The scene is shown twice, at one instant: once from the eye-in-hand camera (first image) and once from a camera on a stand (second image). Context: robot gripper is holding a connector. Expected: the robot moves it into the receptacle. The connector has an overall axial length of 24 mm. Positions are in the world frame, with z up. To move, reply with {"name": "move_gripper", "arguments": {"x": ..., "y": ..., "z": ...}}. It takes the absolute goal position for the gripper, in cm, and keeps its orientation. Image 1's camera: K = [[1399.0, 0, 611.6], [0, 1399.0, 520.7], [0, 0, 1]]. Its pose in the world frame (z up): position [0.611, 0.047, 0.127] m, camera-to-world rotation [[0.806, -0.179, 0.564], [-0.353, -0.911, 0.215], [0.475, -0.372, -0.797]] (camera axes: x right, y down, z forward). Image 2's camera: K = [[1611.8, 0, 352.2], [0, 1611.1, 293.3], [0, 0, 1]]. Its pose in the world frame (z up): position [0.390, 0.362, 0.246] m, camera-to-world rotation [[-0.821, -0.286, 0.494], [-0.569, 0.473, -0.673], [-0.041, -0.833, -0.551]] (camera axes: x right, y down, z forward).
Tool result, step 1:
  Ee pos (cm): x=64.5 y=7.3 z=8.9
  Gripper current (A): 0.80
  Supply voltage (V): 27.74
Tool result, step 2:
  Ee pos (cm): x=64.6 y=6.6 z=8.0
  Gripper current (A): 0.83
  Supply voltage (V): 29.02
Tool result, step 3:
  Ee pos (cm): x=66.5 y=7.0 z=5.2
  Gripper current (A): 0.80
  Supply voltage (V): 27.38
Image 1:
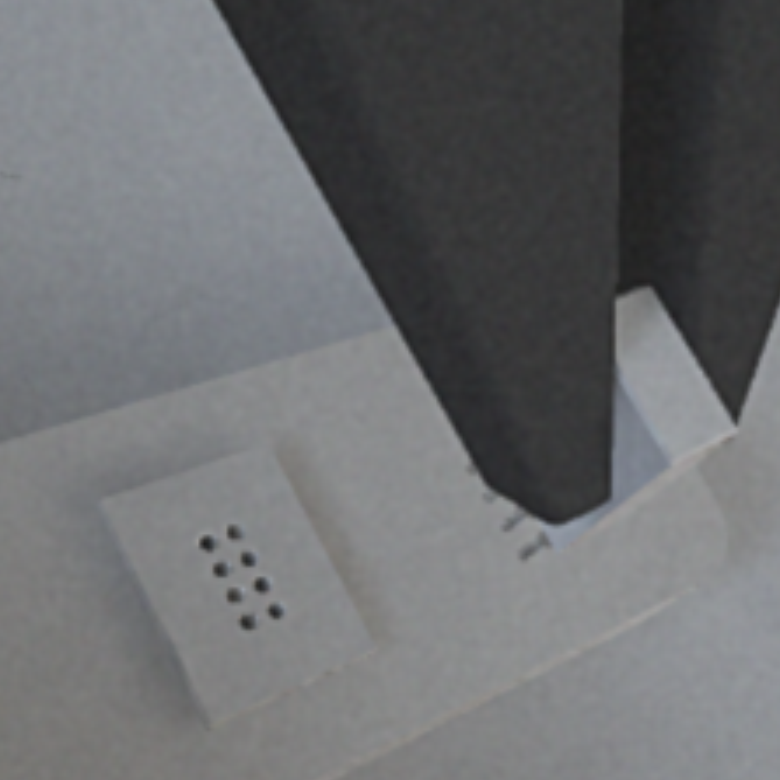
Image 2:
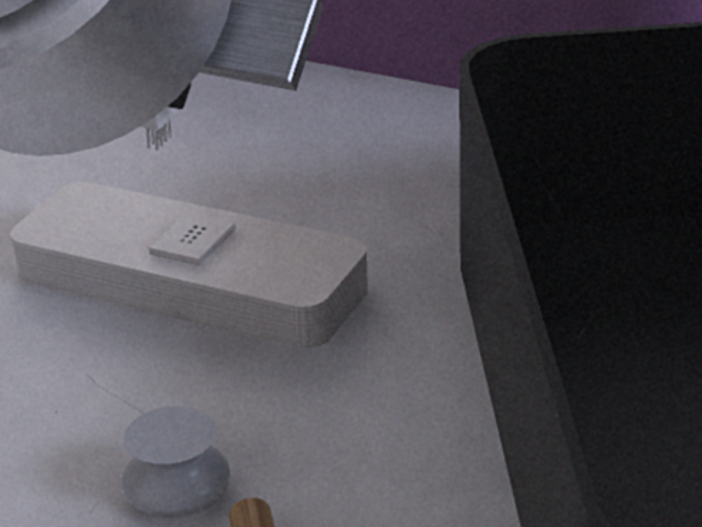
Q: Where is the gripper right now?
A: x=66.5 y=7.0 z=5.2
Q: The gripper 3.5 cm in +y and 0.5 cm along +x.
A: {"name": "move_gripper", "arguments": {"x": 67.0, "y": 10.5, "z": 5.2}}
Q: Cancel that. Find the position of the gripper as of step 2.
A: x=64.6 y=6.6 z=8.0
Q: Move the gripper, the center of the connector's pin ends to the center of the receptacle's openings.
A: {"name": "move_gripper", "arguments": {"x": 65.1, "y": 7.5, "z": 2.9}}
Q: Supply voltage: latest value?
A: 27.38 V
